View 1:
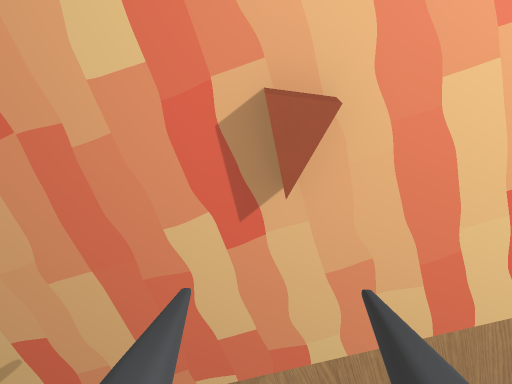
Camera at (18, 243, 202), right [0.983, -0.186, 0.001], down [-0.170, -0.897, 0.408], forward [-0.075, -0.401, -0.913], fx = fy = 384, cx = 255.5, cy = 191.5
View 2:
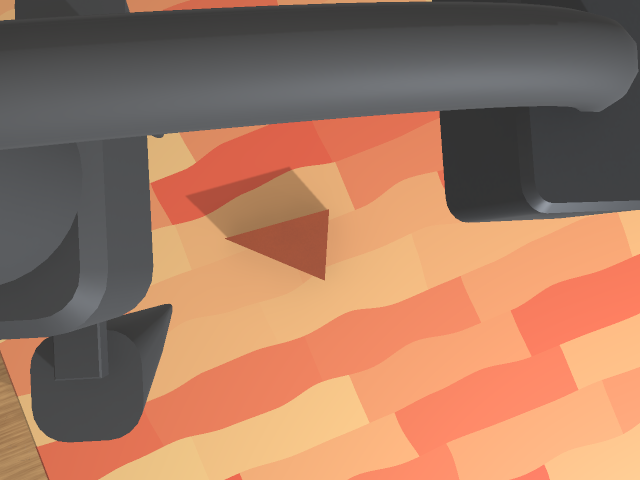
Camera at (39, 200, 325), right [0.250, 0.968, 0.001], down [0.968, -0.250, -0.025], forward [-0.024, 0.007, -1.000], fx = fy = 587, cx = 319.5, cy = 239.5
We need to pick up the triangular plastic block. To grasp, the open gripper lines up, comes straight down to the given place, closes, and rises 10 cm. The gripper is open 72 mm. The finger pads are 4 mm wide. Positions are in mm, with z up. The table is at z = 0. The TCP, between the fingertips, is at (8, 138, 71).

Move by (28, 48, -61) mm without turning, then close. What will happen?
It's held firmly, and lifts cleanly.

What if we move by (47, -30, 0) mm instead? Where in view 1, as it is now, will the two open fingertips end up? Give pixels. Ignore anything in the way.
(311, 329) and (473, 330)
